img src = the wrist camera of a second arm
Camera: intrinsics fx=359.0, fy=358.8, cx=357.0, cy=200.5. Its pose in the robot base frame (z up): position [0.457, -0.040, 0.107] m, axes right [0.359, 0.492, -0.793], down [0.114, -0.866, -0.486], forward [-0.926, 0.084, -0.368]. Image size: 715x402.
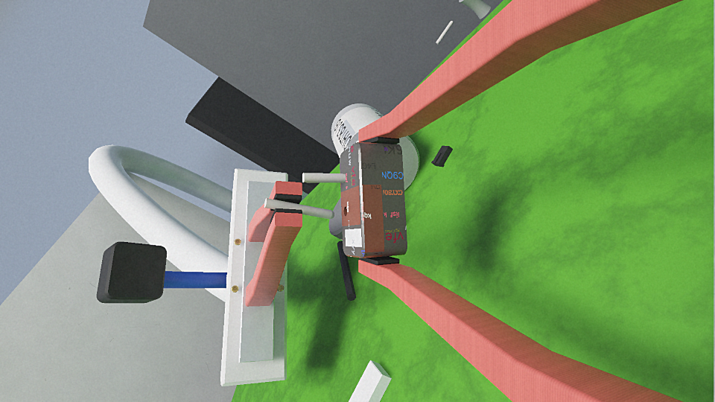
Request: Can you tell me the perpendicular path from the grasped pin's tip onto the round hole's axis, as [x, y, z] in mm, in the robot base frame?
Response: [3.7, 2.0, 1.1]
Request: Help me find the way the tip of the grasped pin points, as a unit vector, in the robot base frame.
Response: [-0.03, 0.32, -0.95]
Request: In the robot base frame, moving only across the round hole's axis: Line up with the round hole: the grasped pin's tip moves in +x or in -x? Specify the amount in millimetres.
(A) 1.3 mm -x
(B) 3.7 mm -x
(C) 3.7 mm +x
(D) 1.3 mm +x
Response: C
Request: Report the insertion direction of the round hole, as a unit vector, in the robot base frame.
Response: [0.00, 0.50, -0.87]
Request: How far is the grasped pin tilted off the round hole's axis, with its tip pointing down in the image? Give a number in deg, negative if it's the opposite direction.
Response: 11.0
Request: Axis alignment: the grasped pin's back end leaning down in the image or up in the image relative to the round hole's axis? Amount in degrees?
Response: 11.0° up
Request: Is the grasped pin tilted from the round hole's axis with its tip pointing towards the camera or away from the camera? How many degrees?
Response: 3.6° away
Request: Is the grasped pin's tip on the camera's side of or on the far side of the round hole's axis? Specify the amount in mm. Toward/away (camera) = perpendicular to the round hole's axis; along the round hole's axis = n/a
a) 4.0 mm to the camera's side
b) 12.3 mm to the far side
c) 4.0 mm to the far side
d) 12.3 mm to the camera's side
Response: c
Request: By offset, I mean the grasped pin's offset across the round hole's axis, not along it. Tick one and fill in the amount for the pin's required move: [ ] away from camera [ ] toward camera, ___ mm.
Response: Toward camera, 4.0 mm
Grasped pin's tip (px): (334, 215)
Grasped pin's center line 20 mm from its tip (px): (291, 207)
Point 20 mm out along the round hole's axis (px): (301, 212)
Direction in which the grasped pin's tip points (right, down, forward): [0.90, 0.18, 0.40]
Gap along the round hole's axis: 4.2 mm
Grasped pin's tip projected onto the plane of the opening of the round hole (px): (342, 215)
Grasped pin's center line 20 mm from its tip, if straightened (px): (290, 216)
